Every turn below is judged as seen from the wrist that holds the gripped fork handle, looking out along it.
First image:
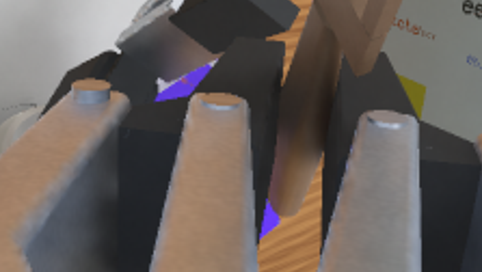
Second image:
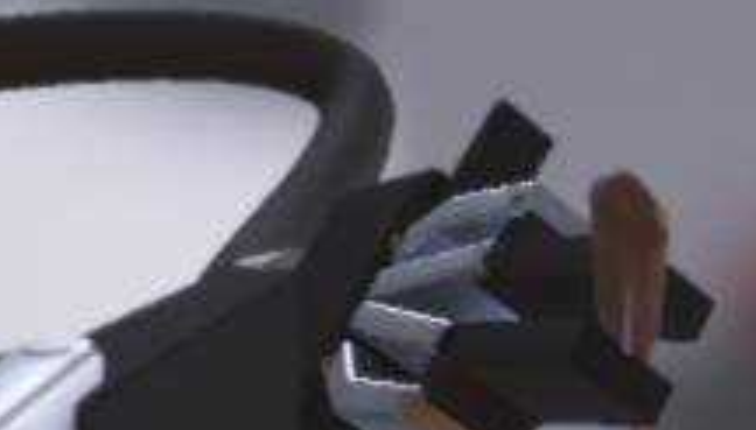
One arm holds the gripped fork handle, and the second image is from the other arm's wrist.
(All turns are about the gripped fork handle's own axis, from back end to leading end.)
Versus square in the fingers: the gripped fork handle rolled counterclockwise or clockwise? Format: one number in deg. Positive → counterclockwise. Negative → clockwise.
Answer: 29
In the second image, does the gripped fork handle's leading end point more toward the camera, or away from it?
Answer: Toward
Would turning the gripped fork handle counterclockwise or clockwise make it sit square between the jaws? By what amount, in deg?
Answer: Clockwise, 29°
